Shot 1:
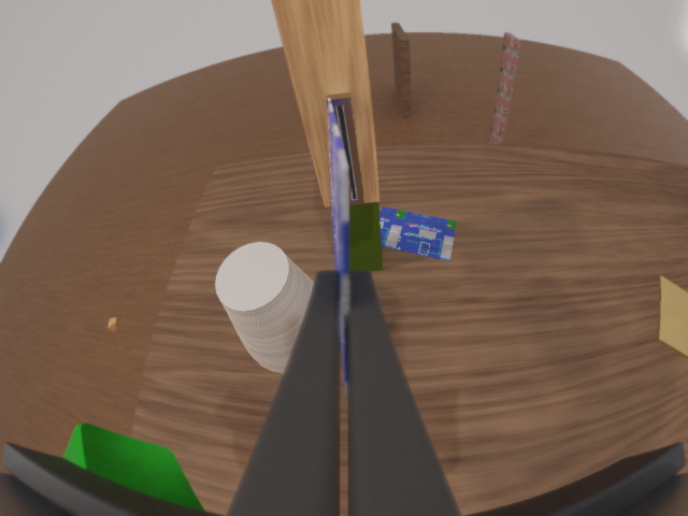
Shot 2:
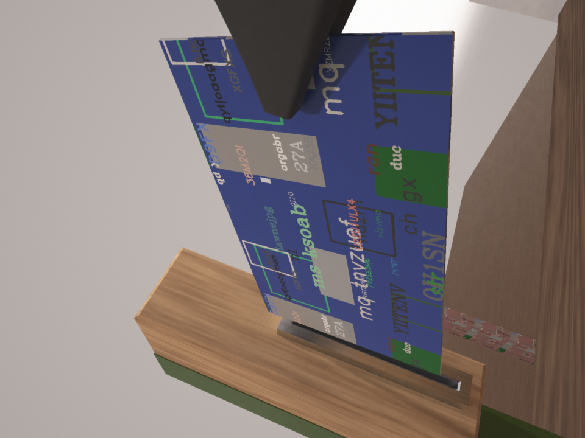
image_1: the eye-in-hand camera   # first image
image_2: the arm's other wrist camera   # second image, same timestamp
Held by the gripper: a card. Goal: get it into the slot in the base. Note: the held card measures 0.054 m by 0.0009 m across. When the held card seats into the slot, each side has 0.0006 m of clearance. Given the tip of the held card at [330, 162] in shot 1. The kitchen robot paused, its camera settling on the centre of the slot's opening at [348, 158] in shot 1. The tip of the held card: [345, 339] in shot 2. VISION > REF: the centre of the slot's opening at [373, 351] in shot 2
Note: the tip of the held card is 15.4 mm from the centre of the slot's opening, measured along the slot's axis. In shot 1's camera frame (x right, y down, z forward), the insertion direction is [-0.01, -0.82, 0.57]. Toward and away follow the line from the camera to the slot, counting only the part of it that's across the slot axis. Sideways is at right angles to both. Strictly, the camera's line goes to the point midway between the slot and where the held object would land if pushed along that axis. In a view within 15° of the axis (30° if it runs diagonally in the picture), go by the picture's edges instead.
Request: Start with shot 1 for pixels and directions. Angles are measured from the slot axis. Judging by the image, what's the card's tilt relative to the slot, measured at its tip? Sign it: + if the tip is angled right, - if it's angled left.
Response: -3°

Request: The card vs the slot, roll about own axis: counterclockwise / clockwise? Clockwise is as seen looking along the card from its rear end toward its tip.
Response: clockwise

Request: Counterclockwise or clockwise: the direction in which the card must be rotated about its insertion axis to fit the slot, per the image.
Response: counterclockwise

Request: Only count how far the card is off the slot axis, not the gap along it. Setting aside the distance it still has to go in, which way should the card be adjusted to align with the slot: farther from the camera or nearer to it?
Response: Farther

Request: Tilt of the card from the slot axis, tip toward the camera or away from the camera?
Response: away
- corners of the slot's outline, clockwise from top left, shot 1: [337, 107], [342, 106], [356, 199], [352, 199]
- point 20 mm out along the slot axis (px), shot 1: [348, 186]
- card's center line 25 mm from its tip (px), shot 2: [333, 283]
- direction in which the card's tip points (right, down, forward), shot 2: [0.20, 0.74, 0.64]
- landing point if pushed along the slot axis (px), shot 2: [337, 357]
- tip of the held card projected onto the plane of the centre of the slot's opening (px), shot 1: [331, 142]
